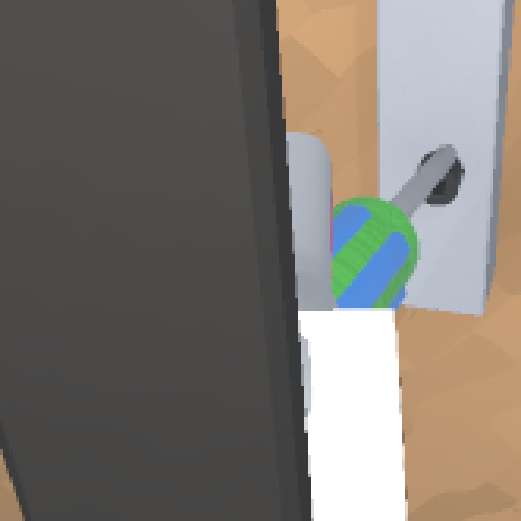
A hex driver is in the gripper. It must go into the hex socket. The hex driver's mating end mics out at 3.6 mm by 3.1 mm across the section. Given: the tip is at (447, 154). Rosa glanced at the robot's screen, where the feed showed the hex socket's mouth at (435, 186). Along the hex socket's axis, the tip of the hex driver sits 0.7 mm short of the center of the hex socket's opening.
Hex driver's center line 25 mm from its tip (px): (418, 188)
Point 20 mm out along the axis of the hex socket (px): (412, 256)
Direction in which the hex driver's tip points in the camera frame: [0.25, -0.34, 0.91]
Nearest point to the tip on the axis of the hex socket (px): (435, 188)
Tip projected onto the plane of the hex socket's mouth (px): (448, 151)
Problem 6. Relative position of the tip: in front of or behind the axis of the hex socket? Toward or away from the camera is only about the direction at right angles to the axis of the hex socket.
In front
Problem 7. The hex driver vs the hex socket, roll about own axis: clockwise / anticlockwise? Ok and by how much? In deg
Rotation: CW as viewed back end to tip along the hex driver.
Unclear from this view: probably between 13° clockwise and 29° anticlockwise. A closer look or another angle would help.
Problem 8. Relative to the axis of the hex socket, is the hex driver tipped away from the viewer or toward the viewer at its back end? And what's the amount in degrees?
19° toward
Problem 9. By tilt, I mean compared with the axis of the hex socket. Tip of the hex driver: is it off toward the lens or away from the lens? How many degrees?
Away from the lens, 19°
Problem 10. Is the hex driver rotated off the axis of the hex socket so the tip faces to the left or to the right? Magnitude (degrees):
6° right
